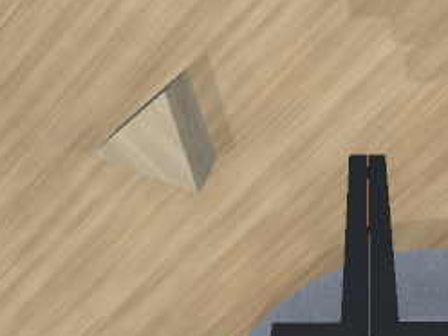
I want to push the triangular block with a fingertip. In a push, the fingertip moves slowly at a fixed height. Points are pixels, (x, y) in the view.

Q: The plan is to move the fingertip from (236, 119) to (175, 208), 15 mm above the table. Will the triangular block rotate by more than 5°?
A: Yes
